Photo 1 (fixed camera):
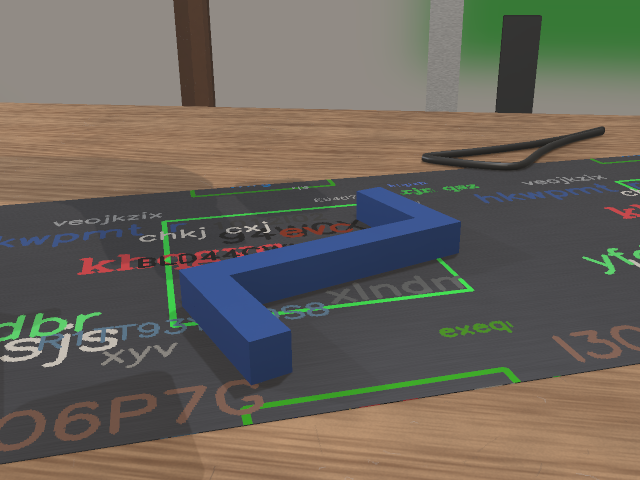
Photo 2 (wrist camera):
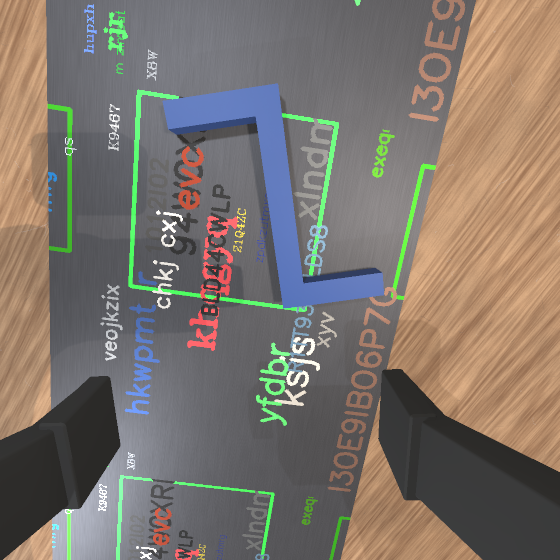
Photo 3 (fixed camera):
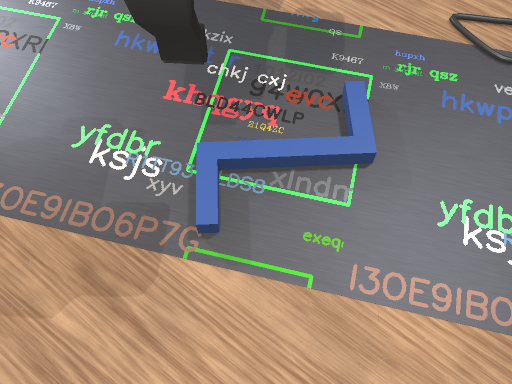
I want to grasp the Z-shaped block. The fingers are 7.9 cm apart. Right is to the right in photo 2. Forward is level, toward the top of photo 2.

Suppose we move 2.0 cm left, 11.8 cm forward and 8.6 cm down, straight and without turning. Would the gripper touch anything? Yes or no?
No
